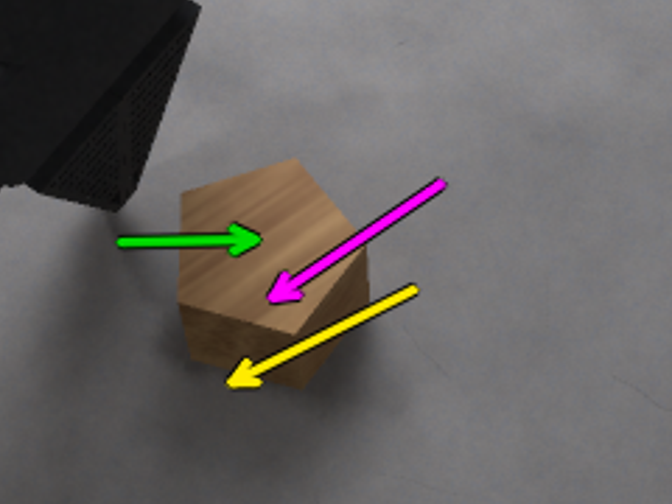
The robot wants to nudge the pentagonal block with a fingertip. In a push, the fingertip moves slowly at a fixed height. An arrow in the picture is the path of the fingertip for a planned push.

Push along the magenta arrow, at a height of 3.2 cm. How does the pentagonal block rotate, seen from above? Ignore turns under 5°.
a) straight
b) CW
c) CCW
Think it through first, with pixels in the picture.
The push goes from [440, 184] to [273, 297].
In the picture, it goes mostly left.
The center of mass is at [267, 275]. Projected to the push's height, it's at [265, 260].
The push's line passes below the center of mass.
Pushing left, below the center of mass, turns it clockwise.
Answer: b
